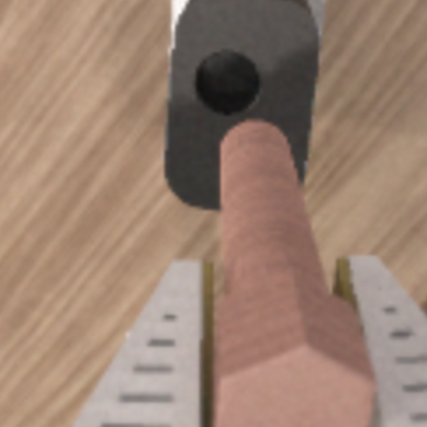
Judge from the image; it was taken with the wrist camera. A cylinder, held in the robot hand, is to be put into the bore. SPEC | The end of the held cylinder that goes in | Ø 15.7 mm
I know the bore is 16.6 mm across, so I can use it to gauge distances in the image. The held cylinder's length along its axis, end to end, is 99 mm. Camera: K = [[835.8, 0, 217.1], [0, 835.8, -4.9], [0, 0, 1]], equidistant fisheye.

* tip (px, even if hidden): (254,151)
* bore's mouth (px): (227,84)
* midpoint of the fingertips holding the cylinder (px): (273,286)
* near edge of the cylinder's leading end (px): (256,124)
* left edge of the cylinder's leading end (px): (225,149)
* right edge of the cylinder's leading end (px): (282,153)
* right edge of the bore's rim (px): (259,87)
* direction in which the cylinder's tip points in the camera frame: [-0.01, -0.15, 0.99]

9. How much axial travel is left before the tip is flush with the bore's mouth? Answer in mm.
Can't tell exactly from nearly end-on: roughly 23 to 46 mm. A side view would help.
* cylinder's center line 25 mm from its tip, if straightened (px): (253,192)

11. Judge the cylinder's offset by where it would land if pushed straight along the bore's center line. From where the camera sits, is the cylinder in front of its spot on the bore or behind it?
behind

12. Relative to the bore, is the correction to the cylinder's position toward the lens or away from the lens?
Toward the lens

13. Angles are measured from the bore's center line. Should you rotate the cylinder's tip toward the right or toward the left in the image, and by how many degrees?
Toward the right, 3°

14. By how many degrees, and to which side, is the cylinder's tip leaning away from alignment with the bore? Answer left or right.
3 degrees, left
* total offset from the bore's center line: 10.9 mm
